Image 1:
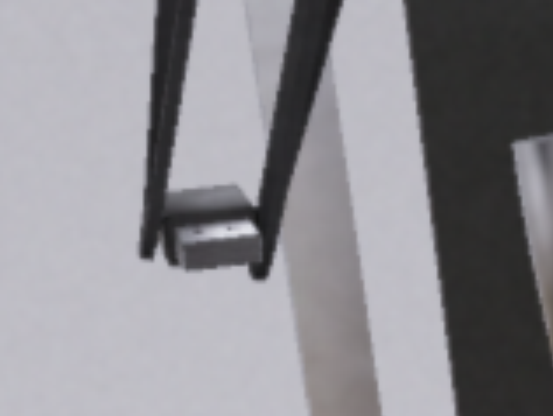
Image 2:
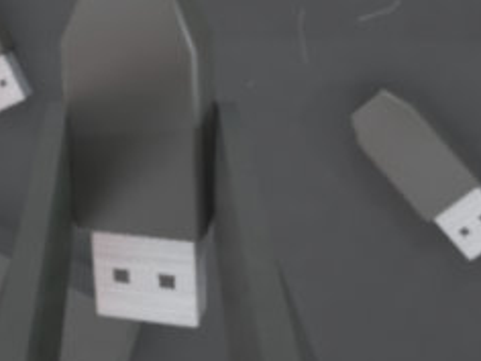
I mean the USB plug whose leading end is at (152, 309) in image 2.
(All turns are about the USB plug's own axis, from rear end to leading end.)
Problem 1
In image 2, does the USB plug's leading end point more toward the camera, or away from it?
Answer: Away

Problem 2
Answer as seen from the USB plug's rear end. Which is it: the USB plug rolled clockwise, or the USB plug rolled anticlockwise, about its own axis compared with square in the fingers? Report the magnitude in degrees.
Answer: Clockwise, 17 deg

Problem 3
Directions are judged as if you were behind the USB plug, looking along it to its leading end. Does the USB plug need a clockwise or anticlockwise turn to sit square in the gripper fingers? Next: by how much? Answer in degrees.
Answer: Anticlockwise, 17 deg
